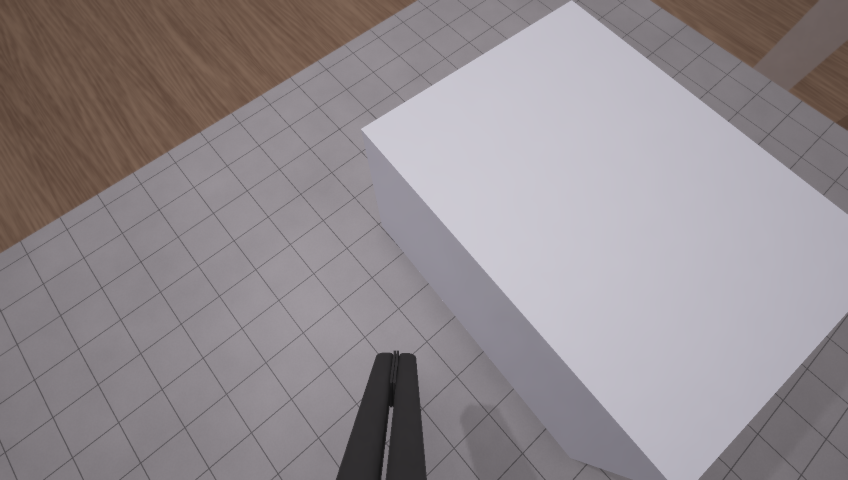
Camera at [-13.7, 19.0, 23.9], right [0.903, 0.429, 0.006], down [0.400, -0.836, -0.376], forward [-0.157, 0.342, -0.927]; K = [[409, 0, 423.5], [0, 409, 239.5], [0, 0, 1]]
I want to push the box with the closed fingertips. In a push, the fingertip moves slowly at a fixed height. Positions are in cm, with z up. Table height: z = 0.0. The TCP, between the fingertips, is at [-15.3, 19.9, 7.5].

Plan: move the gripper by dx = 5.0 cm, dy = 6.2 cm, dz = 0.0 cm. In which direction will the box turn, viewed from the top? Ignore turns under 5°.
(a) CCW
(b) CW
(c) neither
a

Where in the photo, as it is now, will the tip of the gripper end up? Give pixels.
[571, 276]

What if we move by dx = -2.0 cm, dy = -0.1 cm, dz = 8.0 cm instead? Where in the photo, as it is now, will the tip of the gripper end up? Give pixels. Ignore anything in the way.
[285, 288]

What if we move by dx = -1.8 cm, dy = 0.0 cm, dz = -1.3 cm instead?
[359, 345]
